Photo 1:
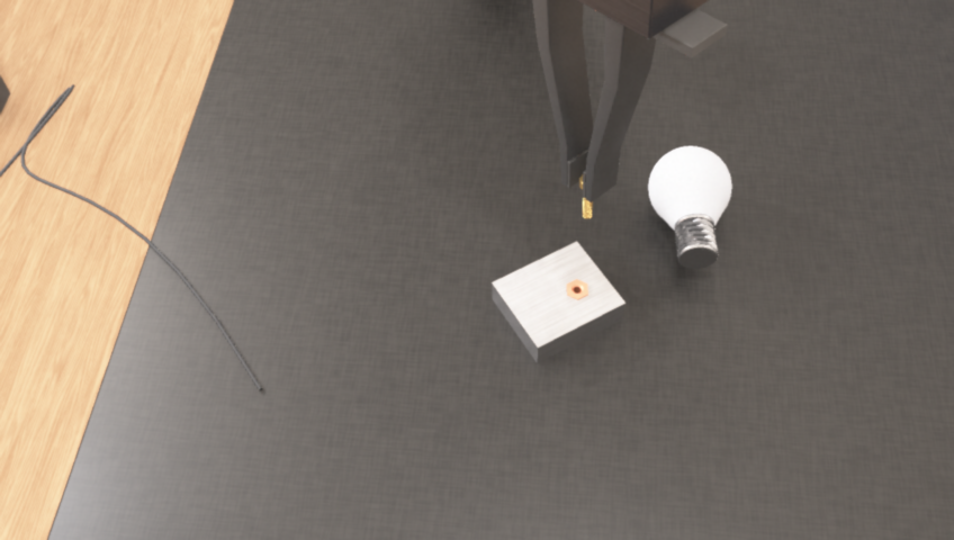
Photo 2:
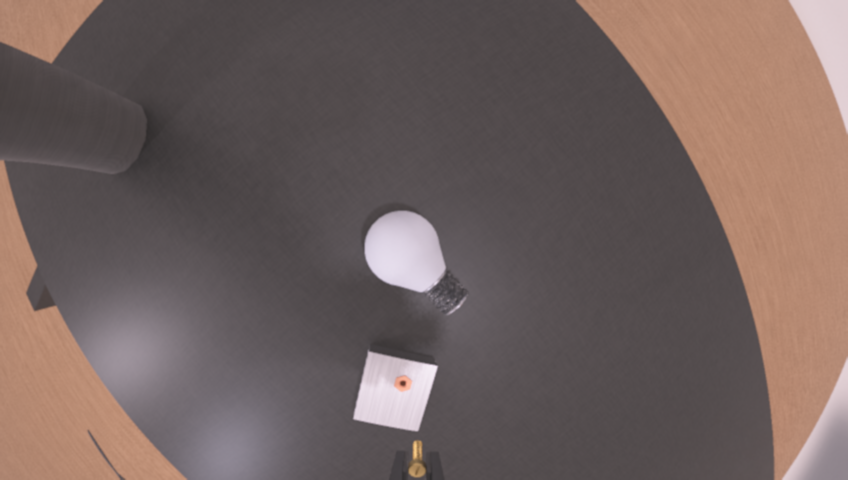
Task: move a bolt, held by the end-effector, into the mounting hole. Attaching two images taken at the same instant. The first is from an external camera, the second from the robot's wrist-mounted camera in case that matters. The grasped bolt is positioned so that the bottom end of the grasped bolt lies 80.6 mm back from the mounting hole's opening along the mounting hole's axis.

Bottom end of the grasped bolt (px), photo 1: (587, 215)
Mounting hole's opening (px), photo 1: (577, 288)
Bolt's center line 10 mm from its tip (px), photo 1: (587, 203)
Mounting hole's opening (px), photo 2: (403, 384)
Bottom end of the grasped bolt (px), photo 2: (417, 443)
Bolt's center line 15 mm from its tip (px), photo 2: (417, 457)
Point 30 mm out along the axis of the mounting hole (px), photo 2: (405, 401)
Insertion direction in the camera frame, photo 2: [-0.10, -0.05, 0.99]
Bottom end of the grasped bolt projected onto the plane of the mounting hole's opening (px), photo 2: (409, 386)
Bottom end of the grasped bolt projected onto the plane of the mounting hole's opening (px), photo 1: (579, 295)

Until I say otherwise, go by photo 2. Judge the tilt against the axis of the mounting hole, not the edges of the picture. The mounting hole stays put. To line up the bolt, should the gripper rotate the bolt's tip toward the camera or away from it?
Rotate the tip 4° toward the camera.

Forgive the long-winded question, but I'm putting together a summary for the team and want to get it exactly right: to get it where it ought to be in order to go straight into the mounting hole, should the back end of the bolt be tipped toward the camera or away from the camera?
Away

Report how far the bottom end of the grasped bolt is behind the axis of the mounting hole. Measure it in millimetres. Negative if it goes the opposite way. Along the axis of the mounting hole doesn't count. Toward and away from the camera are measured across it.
3.2

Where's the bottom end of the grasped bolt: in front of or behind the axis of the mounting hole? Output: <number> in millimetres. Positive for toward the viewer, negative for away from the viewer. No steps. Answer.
-3.2

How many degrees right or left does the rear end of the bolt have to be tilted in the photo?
5° right.

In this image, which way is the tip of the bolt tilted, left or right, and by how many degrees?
Right, 5 degrees

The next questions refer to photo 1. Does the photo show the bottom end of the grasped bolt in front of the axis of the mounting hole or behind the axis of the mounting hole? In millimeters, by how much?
In front, 5.0 mm

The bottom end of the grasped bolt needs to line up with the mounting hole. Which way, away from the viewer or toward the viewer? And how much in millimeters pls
Away, 5.0 mm
